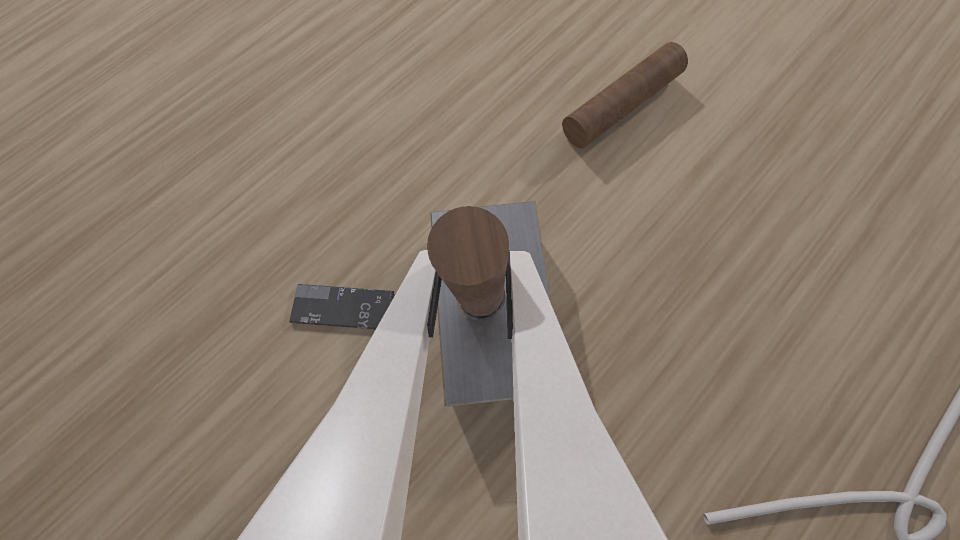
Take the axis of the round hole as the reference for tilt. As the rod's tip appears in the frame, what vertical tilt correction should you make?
Tip tilted down
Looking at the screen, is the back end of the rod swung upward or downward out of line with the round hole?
downward
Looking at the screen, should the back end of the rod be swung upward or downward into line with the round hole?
upward
